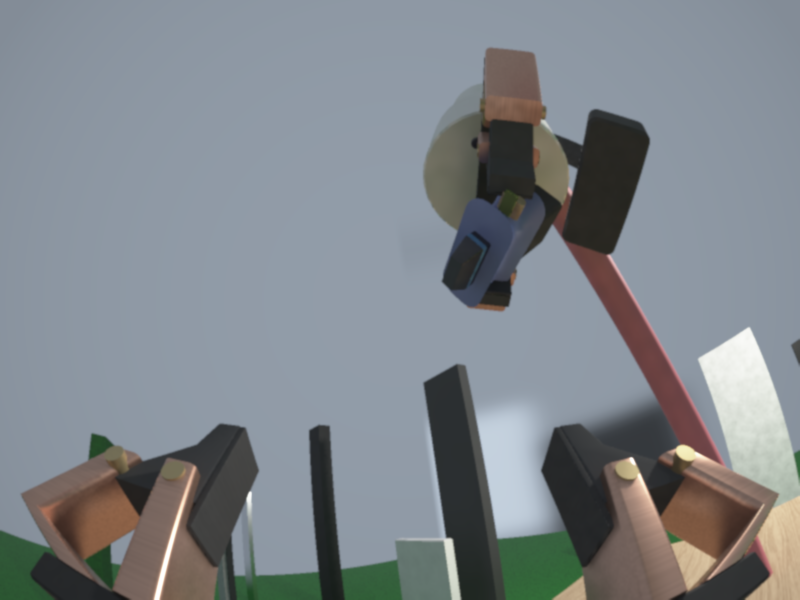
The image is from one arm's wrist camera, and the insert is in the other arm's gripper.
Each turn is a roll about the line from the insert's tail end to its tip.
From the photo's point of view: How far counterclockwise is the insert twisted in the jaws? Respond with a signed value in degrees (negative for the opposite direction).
-14

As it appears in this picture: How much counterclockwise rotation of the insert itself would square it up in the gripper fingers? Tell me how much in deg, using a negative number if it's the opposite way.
+14

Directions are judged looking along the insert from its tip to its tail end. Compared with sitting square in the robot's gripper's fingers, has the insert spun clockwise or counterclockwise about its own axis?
Clockwise
